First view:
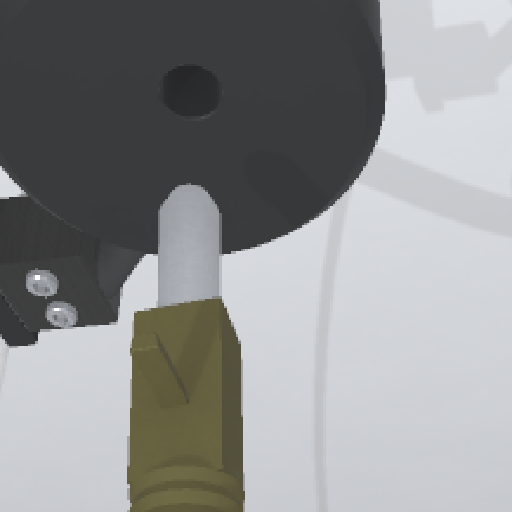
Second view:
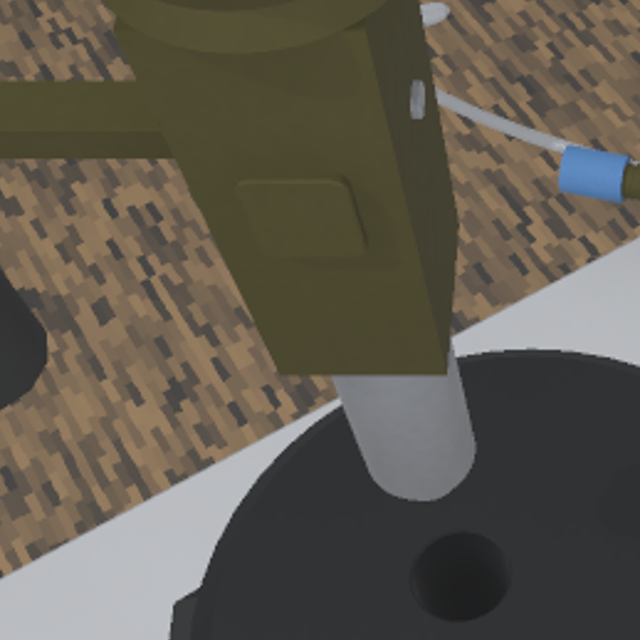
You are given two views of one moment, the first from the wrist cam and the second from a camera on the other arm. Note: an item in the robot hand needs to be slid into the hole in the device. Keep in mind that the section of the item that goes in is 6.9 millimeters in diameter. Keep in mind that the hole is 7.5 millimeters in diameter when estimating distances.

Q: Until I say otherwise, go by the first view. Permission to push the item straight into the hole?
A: Yes. It's lined up and straight, so slide it straight in.
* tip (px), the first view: (189, 199)
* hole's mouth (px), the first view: (191, 93)
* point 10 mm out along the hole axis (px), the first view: (190, 158)
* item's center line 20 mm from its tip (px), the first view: (188, 345)
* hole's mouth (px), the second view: (461, 574)
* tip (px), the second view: (426, 470)
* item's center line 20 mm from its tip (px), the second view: (363, 268)
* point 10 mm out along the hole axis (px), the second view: (442, 514)
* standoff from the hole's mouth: 16 mm
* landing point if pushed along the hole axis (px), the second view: (459, 574)
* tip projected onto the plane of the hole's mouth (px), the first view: (190, 92)
